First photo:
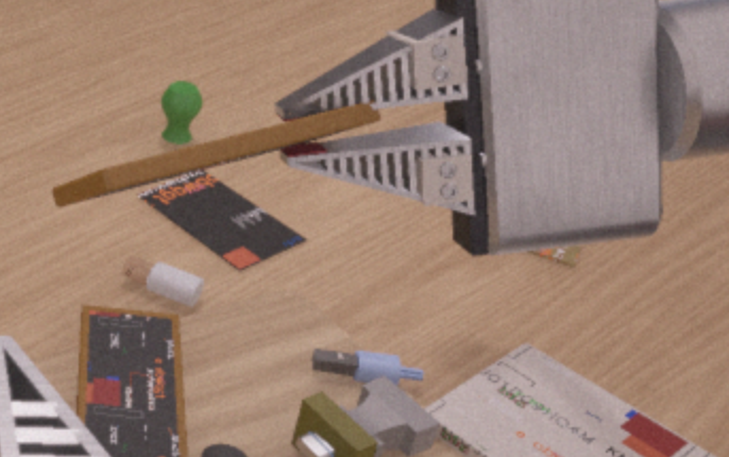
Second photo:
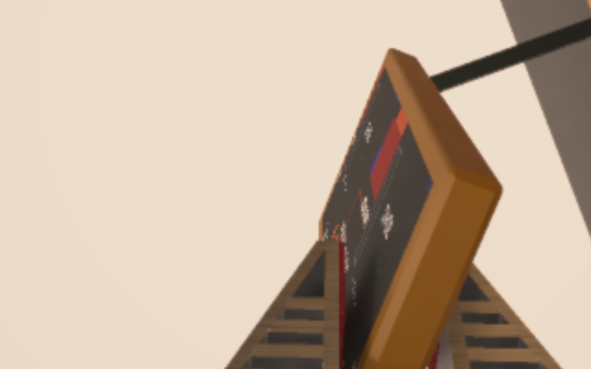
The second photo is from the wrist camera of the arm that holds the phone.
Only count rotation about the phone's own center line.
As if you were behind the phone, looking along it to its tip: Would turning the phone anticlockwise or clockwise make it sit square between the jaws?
anticlockwise

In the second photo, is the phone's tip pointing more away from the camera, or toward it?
away
